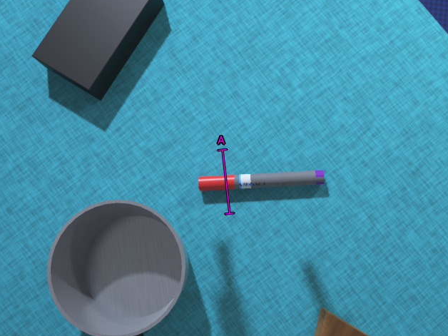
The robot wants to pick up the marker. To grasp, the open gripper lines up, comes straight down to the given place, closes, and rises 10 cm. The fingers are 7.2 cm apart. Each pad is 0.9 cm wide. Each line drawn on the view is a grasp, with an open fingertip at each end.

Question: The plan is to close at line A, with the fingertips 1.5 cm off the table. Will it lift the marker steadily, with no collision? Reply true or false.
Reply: false
